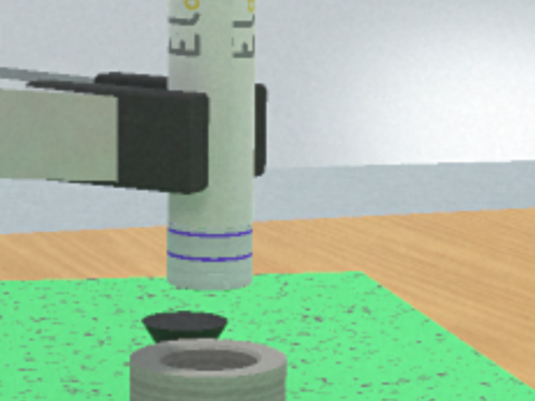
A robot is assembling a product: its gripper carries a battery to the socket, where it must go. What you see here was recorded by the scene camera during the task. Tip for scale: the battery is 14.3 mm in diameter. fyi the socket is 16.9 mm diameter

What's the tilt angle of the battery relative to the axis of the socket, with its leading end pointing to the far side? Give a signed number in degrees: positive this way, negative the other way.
0

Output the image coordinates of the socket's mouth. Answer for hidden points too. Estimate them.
[208, 357]

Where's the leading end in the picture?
[209, 283]

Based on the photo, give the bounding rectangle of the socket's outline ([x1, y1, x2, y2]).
[159, 345, 258, 369]

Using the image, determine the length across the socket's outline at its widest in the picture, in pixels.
99 px

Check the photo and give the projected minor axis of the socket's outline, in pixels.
24 px

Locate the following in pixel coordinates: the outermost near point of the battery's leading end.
[209, 292]

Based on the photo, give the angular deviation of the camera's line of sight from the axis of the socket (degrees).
76 degrees

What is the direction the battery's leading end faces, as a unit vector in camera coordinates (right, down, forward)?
[-0.05, 0.97, 0.23]

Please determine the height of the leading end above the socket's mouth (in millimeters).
13.0 mm

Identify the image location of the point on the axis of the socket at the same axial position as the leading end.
[209, 283]

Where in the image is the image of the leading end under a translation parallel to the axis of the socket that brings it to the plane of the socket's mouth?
[208, 357]
